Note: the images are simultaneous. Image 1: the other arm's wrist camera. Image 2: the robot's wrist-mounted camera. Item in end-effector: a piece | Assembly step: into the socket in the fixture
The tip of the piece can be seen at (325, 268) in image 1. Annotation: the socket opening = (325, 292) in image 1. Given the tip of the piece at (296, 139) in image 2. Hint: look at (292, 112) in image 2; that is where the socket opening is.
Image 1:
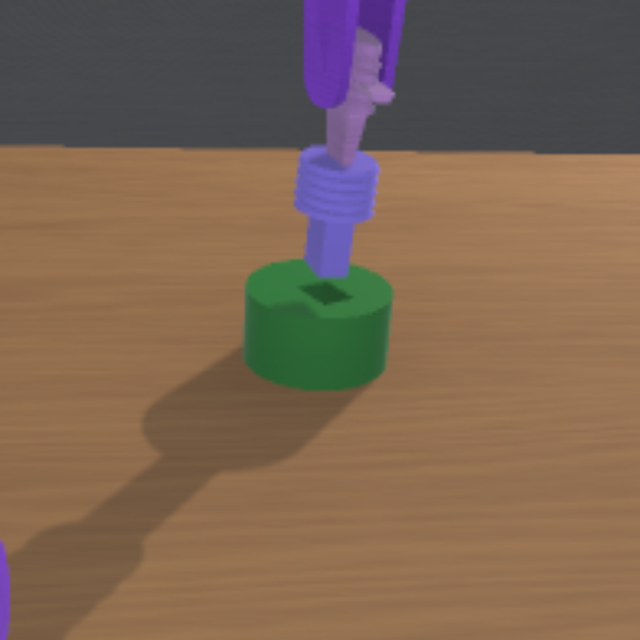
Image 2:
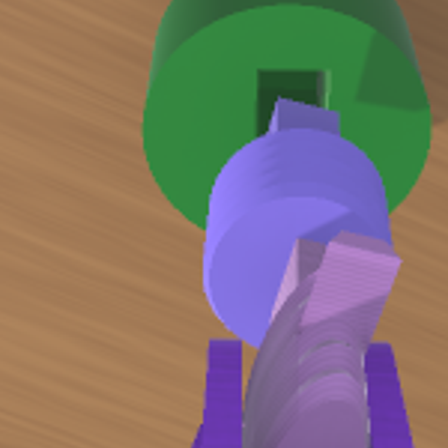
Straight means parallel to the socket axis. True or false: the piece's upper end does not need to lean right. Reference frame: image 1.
true
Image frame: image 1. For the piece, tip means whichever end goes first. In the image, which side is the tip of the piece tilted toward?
Left
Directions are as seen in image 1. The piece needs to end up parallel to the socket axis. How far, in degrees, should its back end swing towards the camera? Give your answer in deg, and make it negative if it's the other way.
-1
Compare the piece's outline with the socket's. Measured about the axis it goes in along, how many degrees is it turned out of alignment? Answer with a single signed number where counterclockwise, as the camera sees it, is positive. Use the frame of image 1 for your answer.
-14 degrees
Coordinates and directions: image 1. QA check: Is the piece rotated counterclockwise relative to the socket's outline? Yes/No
No
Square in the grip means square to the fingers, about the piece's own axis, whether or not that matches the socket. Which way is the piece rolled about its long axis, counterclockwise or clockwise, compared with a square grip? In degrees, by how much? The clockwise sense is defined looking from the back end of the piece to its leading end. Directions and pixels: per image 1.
14 degrees clockwise
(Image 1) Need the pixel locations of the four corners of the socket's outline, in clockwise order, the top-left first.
(298, 287), (325, 281), (353, 297), (324, 304)
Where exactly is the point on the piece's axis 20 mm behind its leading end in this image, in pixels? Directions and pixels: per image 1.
(335, 189)
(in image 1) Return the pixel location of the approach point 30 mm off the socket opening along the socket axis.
(333, 172)
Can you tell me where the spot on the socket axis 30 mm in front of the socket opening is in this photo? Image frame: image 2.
(302, 264)
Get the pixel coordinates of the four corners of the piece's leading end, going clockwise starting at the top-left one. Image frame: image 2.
(279, 97), (335, 111), (312, 180), (257, 167)
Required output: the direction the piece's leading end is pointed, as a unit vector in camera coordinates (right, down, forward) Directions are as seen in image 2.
[0.06, -0.41, 0.91]
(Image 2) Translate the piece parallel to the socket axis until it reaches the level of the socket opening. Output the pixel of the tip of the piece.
(294, 113)
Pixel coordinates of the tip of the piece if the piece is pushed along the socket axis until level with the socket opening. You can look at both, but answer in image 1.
(323, 292)
